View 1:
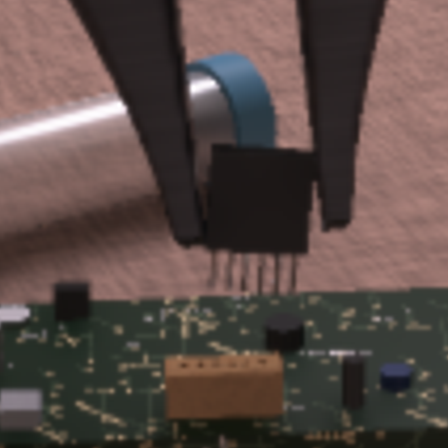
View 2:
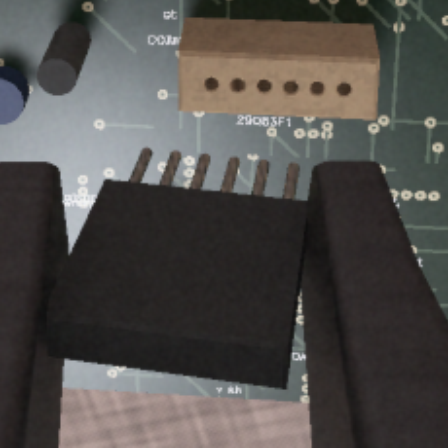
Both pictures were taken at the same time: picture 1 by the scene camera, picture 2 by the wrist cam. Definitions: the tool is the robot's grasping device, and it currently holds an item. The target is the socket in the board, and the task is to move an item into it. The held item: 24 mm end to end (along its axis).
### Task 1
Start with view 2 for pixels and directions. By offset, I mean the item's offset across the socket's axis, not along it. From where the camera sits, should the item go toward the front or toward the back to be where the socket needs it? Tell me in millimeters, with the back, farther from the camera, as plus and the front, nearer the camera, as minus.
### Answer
-1 mm
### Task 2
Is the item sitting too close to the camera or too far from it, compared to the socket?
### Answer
Too far
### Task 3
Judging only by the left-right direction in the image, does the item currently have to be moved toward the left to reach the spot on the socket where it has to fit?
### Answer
No
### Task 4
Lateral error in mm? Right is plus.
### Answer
-5 mm
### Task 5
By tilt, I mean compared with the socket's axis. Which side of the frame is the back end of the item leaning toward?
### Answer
Left
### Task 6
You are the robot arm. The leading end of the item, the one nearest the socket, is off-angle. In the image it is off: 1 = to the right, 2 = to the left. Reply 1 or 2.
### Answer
1
